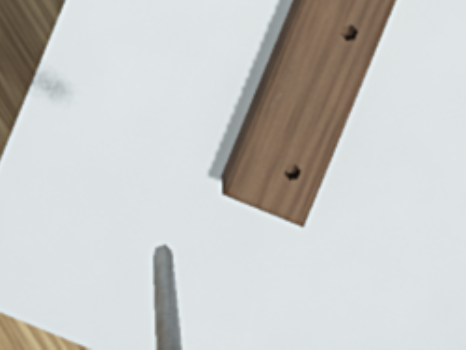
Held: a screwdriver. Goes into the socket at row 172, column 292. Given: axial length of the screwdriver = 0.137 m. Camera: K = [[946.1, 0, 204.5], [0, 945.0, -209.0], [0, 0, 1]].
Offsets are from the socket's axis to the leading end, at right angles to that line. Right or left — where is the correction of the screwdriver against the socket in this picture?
Right

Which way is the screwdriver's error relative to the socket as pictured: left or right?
Left

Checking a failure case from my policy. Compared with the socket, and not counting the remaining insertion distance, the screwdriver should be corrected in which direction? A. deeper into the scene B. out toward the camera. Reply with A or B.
A

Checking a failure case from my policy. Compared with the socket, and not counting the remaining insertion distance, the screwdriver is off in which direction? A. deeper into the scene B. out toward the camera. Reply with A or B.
B

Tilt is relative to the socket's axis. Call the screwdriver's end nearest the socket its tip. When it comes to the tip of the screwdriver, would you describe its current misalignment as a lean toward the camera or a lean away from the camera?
Away

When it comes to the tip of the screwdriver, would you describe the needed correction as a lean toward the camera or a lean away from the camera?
Toward

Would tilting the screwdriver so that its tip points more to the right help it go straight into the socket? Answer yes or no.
yes
